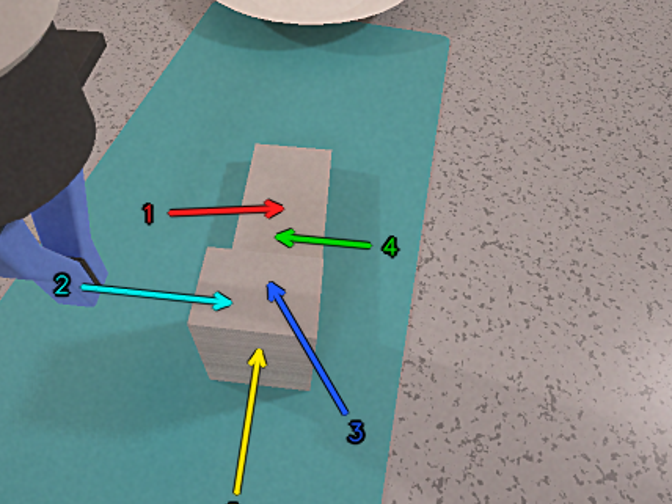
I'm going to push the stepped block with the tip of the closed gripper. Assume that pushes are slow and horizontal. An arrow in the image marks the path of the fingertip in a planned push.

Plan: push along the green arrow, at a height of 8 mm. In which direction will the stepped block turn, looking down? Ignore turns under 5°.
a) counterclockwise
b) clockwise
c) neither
a
